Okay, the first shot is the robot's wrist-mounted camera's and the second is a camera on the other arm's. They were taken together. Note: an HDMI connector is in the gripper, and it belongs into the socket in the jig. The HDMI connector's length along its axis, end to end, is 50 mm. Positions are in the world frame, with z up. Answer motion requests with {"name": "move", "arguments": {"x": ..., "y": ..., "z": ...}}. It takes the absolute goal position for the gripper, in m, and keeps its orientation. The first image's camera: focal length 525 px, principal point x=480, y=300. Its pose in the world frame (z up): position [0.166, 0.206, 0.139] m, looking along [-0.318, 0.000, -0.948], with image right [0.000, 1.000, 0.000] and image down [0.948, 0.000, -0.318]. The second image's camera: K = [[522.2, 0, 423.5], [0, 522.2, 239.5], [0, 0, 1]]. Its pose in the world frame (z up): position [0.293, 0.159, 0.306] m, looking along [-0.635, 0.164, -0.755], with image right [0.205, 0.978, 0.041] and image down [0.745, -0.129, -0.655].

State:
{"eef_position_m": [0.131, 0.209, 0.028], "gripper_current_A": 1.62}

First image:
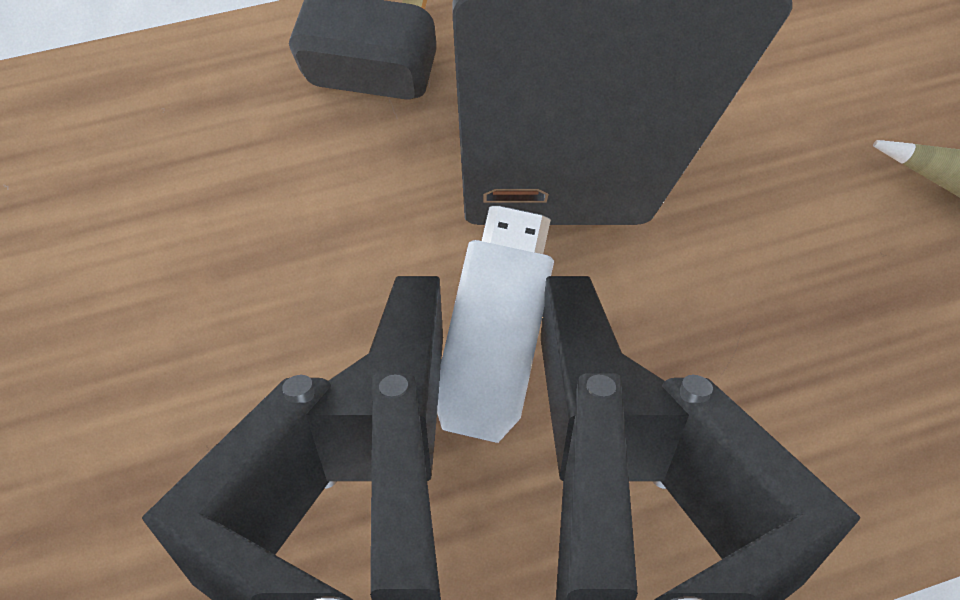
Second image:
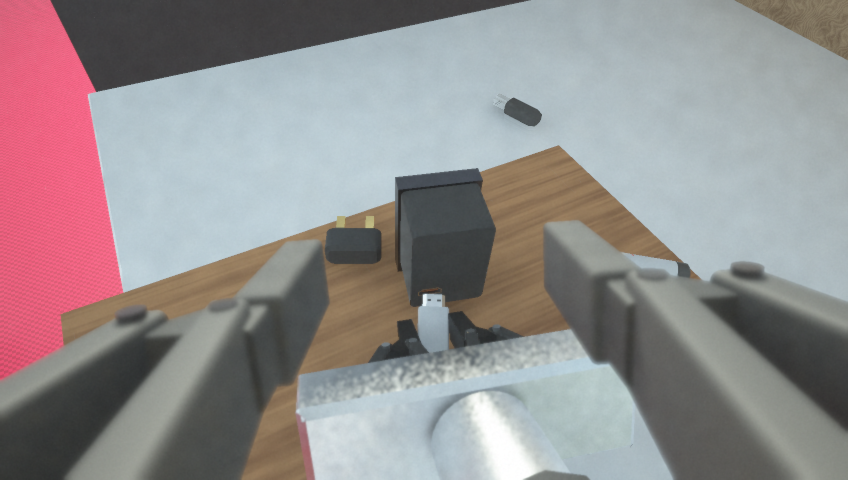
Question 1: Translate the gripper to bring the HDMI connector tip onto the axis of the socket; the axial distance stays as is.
{"name": "move", "arguments": {"x": 0.131, "y": 0.209, "z": 0.020}}

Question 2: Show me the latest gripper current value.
1.62 A

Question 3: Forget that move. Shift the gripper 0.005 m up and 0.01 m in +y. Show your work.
Now at [0.131, 0.209, 0.028]
Move by [0.000, 0.010, 0.005]
x: 0.131 + 0.000 = 0.131
y: 0.209 + 0.010 = 0.219
z: 0.028 + 0.005 = 0.033
Final answer: {"name": "move", "arguments": {"x": 0.131, "y": 0.219, "z": 0.033}}
